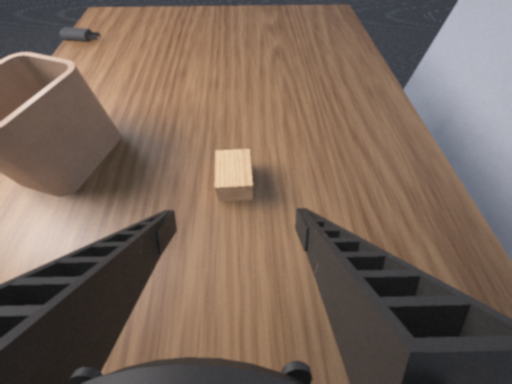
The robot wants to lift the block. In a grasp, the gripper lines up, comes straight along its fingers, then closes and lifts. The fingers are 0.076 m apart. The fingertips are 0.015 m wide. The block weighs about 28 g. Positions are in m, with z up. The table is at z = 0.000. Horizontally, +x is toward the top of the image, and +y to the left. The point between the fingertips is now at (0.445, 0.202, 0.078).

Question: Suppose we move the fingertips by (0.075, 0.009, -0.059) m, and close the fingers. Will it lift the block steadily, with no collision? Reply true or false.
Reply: true

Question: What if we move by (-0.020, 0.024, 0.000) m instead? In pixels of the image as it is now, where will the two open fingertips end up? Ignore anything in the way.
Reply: (129, 251) and (258, 249)

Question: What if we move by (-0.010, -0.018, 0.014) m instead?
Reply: (197, 225) and (332, 223)

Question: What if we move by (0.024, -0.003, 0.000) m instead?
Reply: (187, 188) and (296, 187)

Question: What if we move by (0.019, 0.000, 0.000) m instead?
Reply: (181, 194) and (292, 192)

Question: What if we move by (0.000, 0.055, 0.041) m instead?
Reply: (37, 184) and (195, 182)

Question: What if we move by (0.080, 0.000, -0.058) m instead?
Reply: (206, 172) and (279, 171)

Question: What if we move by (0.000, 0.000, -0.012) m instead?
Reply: (181, 228) and (292, 226)

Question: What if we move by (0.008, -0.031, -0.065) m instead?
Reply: (232, 242) and (317, 241)
